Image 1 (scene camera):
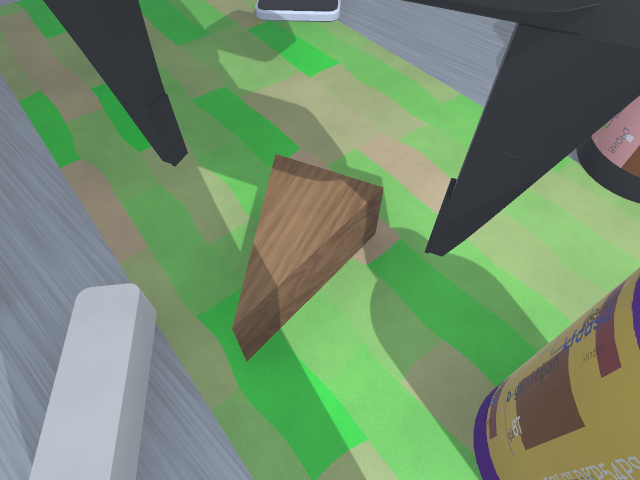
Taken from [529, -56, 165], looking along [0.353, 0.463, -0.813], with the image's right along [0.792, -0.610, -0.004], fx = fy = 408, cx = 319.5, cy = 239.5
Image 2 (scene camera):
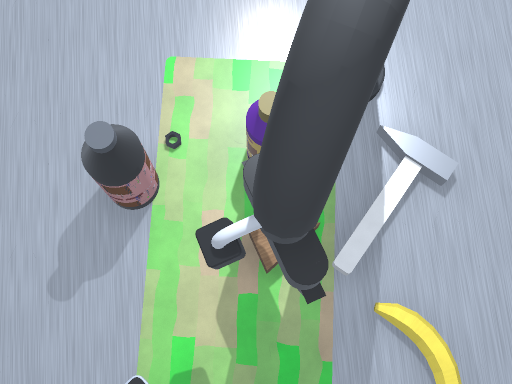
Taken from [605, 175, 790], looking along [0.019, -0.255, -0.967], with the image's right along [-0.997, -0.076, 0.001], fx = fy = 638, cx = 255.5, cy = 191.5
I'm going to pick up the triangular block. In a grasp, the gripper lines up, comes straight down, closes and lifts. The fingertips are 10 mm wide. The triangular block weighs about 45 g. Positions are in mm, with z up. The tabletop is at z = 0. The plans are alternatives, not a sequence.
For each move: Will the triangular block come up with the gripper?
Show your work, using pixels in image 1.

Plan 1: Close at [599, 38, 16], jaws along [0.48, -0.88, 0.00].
Open fingertips: [217, 186] and [432, 261]
Their height above the table: 16 mm
Way in: clear.
The fingers overlap it by 17 mm from their tips.
Width at the pads: 45 mm
Once gripped, the pads press on it about 20° from head-on.
Weight: about 45 g
Center of mass: [302, 237], 11 mm horizontally from the middle of where it's gripped
The pads can hold that.
Answer: Yes

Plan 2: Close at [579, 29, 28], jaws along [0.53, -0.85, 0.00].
Open fingertips: [179, 205] and [423, 279]
Their height above the table: 28 mm
Way in: clear.
The fingers overlap it by 6 mm from their tips.
Width at the pads: 31 mm
Once gripped, the pads press on it about 20° from head-on.
Weight: about 45 g
Center of mass: [302, 237], 9 mm horizontally from the middle of where it's gripped
The pads can hold that.
Answer: Yes
